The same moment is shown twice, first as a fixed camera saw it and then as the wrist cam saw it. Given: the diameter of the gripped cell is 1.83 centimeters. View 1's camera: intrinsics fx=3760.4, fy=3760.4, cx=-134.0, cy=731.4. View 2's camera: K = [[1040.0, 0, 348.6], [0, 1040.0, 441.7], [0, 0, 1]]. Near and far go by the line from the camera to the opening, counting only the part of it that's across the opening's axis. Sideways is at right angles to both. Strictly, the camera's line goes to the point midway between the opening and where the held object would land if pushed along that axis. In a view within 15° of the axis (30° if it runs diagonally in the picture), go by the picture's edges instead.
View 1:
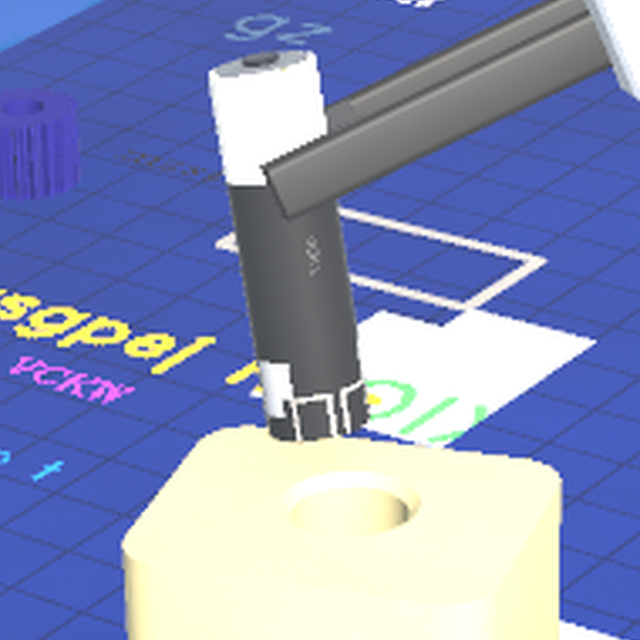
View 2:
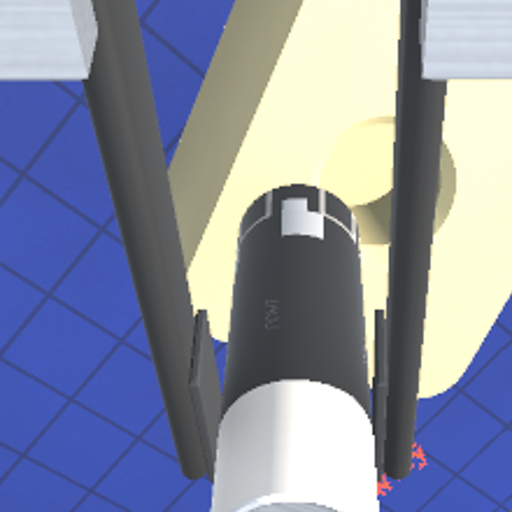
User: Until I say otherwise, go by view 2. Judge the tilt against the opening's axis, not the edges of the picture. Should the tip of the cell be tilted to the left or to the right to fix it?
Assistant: The tip should be tilted to the left.

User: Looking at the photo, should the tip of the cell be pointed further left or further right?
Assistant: It should be pointed further left.

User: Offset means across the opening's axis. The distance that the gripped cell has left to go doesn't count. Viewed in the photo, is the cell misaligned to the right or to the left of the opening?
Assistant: Left

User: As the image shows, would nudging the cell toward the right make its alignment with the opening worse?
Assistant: No

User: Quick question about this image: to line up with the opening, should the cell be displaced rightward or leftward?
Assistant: It should be displaced rightward.
